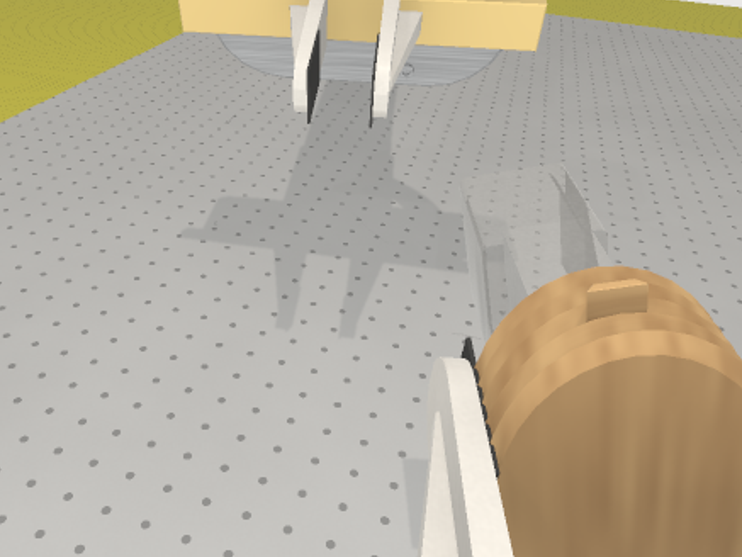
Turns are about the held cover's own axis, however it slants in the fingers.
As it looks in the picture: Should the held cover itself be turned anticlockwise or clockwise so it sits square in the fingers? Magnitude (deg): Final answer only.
15° clockwise
